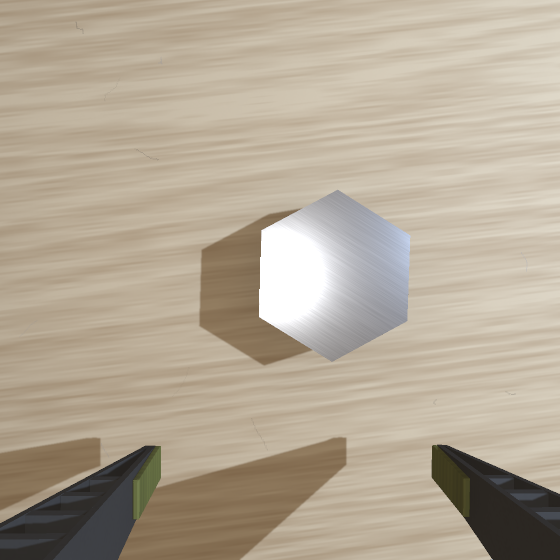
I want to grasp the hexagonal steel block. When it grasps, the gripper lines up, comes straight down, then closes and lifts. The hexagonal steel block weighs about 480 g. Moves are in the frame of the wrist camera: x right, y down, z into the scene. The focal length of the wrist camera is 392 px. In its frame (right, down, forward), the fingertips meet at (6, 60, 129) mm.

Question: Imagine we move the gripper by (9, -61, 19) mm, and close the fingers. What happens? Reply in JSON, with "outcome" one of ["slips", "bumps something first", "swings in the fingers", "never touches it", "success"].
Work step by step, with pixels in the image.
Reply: Open fingertips: (201, 274) and (435, 276)
Their height above the table: 13 mm
Way in: clear.
The fingers overlap it by 14 mm from their tips.
Width at the pads: 51 mm
Once gripped, the pads press on it head-on.
Weight: about 480 g
Center of mass: (328, 275), 0 mm horizontally from the middle of where it's gripped
The pads can hold that.
Answer: {"outcome": "success"}
